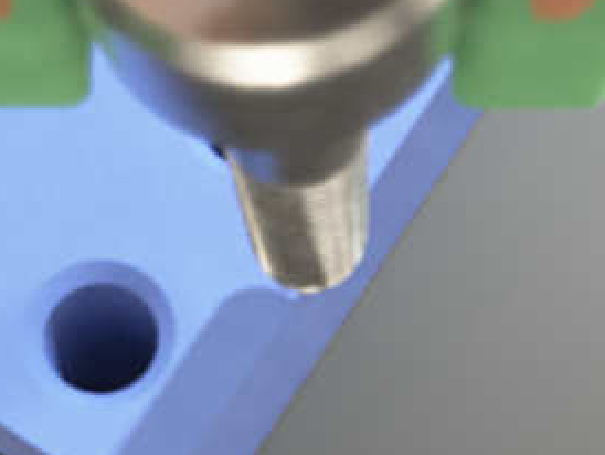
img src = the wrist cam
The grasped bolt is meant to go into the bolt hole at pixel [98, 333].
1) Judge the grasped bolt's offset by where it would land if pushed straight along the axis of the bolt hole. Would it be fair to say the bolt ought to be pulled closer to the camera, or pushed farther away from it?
pulled

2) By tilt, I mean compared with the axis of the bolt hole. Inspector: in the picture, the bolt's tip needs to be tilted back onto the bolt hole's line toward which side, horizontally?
Left

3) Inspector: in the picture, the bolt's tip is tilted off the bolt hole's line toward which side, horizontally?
Right
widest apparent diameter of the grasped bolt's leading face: 113 px
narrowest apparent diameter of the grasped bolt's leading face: 110 px
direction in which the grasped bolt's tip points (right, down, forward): [0.06, 0.07, 1.00]
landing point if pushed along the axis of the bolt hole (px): (305, 271)
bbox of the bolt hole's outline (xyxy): [39, 277, 157, 390]
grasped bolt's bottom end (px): (308, 237)
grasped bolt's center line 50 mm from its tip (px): (285, 34)

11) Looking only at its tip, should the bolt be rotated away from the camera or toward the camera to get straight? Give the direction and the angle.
Toward the camera, 5°

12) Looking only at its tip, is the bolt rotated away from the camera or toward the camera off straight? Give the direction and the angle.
Away from the camera, 5°
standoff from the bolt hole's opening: 10.6 mm
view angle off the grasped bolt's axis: 15 degrees
